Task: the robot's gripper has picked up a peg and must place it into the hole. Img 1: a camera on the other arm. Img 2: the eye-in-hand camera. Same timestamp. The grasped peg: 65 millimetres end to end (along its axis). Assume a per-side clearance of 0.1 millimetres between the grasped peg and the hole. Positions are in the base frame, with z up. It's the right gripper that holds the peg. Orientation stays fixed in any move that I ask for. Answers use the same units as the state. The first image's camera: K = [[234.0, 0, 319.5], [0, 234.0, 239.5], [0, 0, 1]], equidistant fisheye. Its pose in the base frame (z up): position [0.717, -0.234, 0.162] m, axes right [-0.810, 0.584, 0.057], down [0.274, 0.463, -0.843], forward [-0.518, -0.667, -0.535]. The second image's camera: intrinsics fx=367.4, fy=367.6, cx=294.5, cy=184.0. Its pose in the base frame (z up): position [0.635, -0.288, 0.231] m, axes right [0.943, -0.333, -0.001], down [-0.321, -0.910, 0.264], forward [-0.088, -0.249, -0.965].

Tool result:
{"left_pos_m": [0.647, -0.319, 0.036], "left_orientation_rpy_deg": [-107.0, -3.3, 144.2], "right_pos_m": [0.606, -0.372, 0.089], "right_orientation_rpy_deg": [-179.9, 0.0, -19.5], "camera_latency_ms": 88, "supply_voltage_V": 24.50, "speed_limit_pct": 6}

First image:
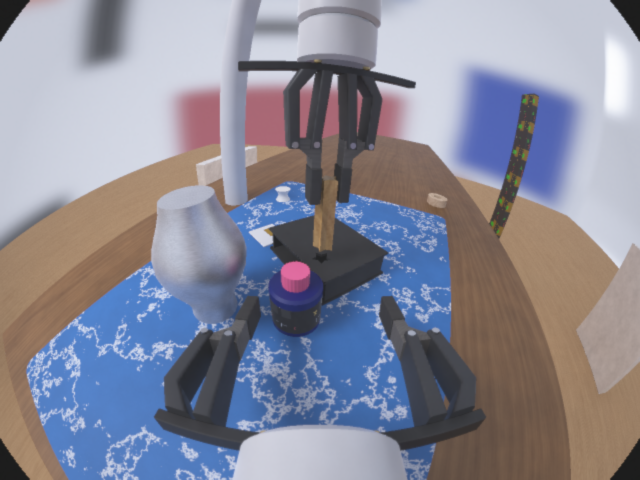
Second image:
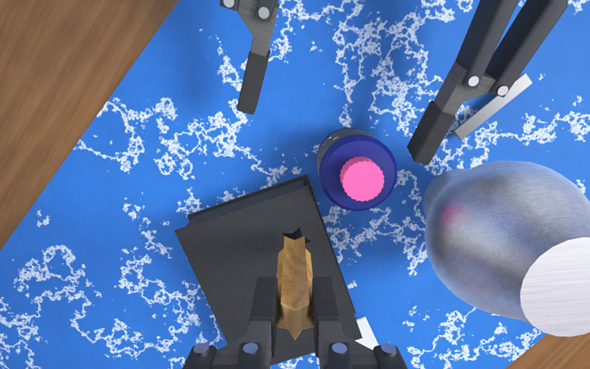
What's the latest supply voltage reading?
24.50 V
